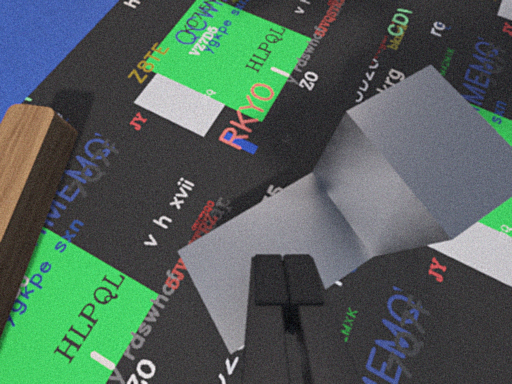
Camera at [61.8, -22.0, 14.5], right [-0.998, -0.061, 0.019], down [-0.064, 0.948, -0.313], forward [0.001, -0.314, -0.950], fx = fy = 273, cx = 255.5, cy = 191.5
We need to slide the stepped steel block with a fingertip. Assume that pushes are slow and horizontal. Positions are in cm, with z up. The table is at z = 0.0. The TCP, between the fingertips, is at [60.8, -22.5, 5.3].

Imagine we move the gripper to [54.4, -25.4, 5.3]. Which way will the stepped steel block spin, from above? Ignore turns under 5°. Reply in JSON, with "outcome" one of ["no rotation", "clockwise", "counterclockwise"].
{"outcome": "counterclockwise"}

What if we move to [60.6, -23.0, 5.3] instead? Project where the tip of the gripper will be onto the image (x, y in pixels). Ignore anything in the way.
[289, 252]

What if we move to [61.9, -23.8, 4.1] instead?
[249, 231]
